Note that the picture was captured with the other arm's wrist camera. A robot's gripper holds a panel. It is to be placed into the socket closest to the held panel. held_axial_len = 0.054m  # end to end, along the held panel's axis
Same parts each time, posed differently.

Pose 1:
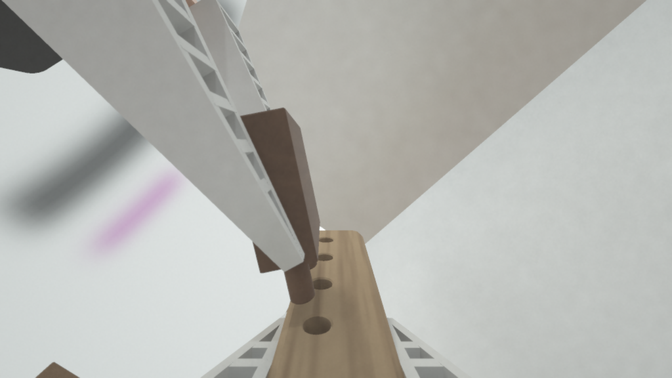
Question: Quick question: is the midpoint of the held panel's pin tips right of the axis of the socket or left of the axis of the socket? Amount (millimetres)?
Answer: left, 4.5 mm

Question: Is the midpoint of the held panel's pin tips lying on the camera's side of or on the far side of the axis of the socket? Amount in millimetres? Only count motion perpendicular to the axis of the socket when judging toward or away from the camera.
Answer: far side, 4.3 mm

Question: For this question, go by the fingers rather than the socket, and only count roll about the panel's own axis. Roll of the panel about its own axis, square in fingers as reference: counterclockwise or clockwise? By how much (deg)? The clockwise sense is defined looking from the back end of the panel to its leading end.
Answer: 0°

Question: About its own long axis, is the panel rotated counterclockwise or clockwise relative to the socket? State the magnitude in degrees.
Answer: counterclockwise, 3°

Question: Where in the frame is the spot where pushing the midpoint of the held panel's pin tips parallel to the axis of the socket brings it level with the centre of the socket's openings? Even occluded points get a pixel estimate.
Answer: (306, 294)

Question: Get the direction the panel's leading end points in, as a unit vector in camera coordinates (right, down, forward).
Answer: [0.19, 0.97, 0.12]

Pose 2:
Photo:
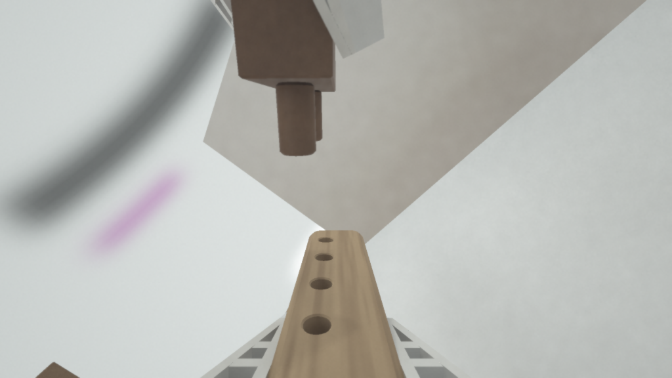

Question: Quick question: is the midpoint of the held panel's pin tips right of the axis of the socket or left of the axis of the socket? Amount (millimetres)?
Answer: left, 3.6 mm

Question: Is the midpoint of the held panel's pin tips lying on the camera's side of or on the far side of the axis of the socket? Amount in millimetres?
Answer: camera's side, 13.7 mm

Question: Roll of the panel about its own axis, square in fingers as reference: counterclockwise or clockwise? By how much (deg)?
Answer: clockwise, 25°

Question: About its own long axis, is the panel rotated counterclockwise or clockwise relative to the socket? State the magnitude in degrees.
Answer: 0°

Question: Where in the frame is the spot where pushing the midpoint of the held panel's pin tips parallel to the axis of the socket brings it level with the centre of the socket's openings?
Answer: (308, 329)

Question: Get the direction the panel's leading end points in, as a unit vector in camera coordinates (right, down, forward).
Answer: [0.00, 0.96, 0.29]

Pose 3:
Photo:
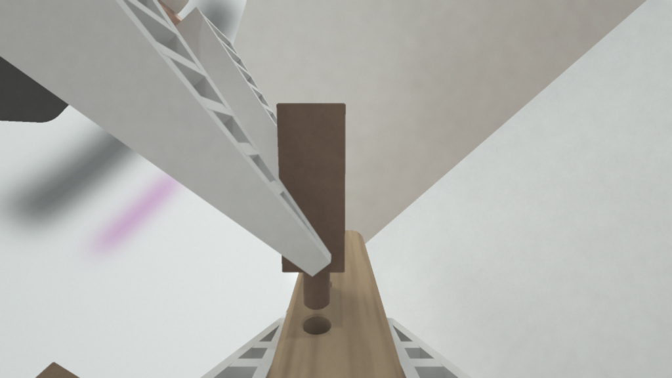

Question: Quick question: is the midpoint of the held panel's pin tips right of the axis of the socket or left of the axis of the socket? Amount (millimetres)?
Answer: 0.0 mm

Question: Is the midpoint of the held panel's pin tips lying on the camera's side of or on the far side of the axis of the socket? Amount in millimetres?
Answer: 0.0 mm

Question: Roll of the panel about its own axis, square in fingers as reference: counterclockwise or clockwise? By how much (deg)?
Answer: 0°

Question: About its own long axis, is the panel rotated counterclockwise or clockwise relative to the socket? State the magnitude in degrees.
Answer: 0°

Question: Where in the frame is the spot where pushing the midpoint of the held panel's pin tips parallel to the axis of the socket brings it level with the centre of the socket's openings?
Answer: (319, 300)

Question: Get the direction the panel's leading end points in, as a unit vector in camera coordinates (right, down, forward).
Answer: [0.00, 0.99, 0.16]

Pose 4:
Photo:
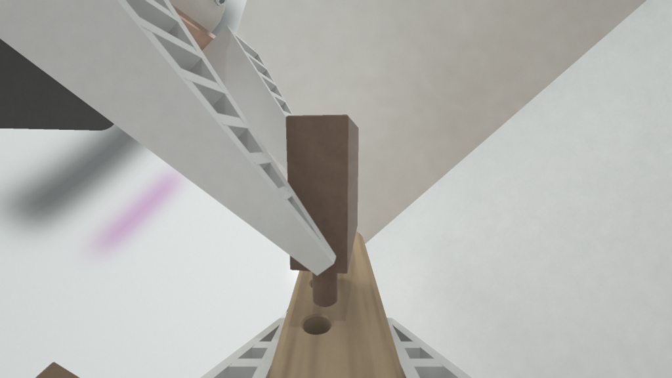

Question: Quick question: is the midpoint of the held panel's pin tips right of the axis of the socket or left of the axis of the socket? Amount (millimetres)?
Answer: right, 4.0 mm

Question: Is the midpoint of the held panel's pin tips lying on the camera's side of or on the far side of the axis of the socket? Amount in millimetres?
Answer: far side, 4.3 mm

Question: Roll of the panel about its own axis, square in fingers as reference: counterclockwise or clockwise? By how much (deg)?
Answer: clockwise, 1°

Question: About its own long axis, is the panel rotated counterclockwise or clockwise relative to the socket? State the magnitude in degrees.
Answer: clockwise, 8°

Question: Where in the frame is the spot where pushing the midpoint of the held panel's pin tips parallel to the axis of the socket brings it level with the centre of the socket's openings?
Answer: (331, 293)

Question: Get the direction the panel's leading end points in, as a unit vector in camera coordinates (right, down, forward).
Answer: [0.00, 0.99, 0.16]
